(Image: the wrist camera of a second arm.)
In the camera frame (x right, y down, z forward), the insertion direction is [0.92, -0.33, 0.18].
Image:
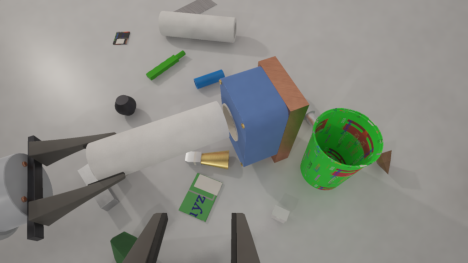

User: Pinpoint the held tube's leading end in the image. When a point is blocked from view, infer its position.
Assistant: (222, 119)
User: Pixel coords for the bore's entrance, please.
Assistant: (229, 122)
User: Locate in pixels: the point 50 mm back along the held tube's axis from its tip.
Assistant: (175, 135)
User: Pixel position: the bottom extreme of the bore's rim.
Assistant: (235, 139)
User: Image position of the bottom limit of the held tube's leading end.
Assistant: (228, 137)
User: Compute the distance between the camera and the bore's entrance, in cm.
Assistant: 27.7 cm
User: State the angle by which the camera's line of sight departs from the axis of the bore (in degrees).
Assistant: 79.8°
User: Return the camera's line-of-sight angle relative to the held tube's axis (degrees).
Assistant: 81.1°
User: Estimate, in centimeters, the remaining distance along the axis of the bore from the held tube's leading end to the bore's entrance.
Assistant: 0.88 cm
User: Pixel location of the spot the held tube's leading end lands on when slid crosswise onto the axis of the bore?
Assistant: (221, 125)
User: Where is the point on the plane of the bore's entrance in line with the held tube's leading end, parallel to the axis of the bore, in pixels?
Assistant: (230, 116)
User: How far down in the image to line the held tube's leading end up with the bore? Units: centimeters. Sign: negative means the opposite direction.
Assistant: 0.58
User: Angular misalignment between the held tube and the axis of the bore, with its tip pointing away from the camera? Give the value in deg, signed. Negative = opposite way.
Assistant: 0.0
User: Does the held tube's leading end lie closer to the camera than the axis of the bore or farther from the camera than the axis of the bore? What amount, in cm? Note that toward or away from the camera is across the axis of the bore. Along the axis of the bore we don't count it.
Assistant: Can't tell exactly from this view: probably between 3.10 cm closer and 0.50 cm closer. I'd look again from closer, or from another side.
